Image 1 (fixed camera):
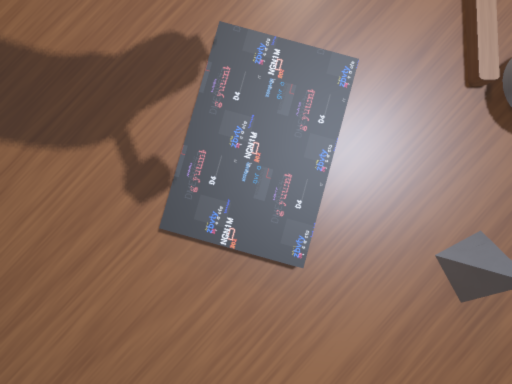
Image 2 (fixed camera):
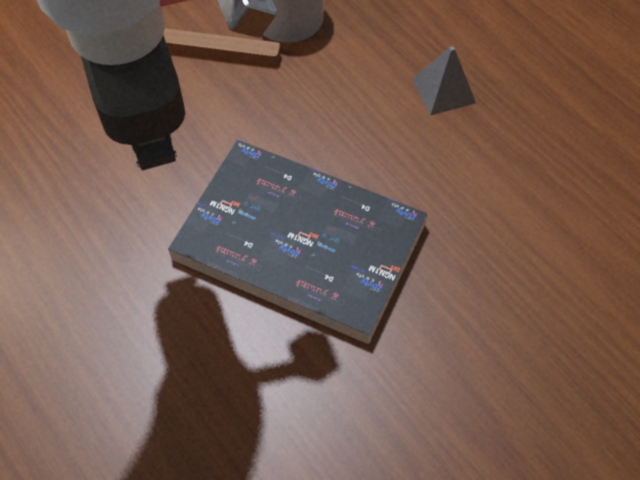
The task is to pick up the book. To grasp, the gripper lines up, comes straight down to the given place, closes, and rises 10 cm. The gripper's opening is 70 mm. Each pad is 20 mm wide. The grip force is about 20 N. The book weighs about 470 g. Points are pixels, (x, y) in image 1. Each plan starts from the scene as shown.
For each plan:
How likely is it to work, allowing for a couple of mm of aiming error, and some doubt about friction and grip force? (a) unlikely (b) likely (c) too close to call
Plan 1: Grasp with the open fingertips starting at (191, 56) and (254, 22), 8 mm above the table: a
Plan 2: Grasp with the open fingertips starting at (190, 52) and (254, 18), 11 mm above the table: a
